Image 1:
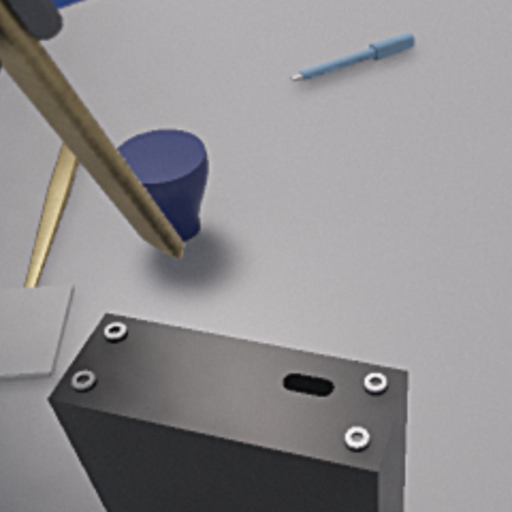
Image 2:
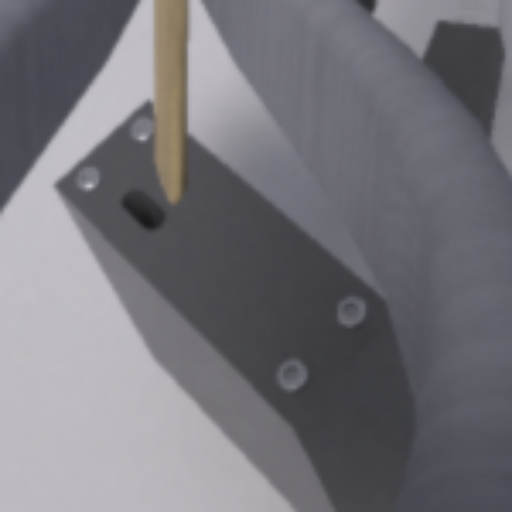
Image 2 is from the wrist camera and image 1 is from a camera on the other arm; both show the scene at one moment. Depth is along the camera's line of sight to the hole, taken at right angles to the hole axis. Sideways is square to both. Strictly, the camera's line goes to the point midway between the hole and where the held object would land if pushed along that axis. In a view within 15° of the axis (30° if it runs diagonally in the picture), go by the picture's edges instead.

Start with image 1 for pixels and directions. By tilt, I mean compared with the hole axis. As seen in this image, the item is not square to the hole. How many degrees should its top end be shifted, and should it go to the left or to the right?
11 degrees, to the right
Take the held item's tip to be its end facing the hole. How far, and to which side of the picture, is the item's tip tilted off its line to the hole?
11° to the right
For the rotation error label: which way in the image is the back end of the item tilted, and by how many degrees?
Left, 11°
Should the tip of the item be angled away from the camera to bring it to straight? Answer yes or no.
no
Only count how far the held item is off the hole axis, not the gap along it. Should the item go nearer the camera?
Yes
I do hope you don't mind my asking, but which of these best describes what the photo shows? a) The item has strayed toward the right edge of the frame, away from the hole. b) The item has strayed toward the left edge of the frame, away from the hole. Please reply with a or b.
b
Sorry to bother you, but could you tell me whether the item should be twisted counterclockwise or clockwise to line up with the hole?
Counterclockwise
